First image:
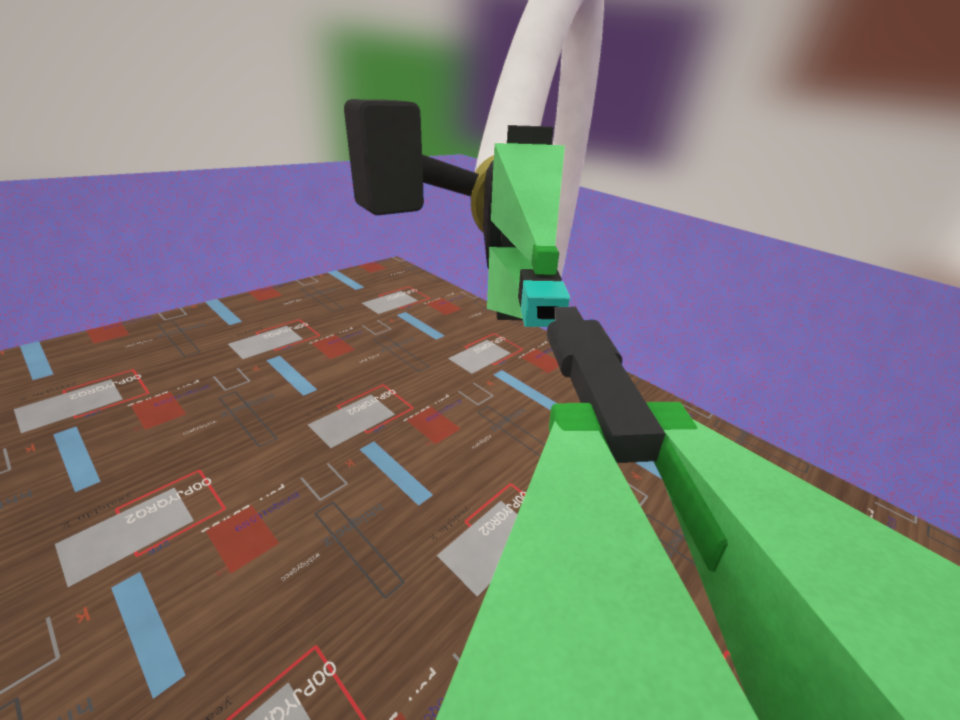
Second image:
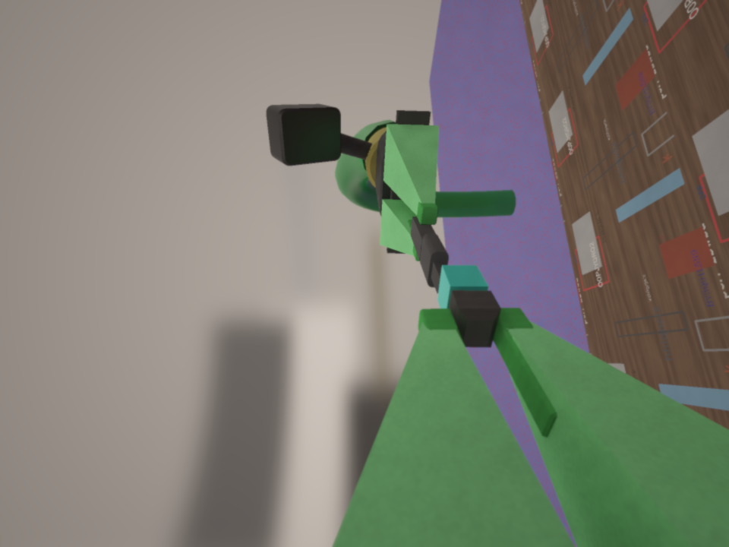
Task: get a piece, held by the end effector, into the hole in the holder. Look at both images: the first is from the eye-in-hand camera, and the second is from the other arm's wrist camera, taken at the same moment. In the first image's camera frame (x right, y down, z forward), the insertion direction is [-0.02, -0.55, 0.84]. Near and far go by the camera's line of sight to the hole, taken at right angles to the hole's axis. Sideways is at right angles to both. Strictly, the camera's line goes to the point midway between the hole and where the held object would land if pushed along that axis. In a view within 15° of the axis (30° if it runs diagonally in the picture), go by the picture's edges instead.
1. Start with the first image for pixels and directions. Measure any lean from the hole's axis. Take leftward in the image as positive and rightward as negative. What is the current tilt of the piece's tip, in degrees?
3°
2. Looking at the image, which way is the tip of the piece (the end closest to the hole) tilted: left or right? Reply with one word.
left
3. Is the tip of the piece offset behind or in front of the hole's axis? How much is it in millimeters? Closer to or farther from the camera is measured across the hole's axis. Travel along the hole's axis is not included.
0.2 mm in front
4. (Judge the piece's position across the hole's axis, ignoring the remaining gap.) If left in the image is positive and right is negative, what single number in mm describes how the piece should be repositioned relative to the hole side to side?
+4.6 mm
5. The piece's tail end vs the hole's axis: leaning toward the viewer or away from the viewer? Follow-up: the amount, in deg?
0°
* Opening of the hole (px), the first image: [547, 312]
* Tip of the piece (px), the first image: [564, 313]
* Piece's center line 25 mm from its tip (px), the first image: [587, 357]
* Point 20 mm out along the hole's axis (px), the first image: [558, 347]
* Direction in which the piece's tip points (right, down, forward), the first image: [-0.06, -0.53, 0.85]
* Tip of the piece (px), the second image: [444, 285]
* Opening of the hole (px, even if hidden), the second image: [456, 282]
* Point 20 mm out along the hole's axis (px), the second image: [443, 252]
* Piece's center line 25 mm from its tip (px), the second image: [430, 253]
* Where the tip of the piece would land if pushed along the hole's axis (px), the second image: [447, 293]
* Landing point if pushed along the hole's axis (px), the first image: [561, 306]
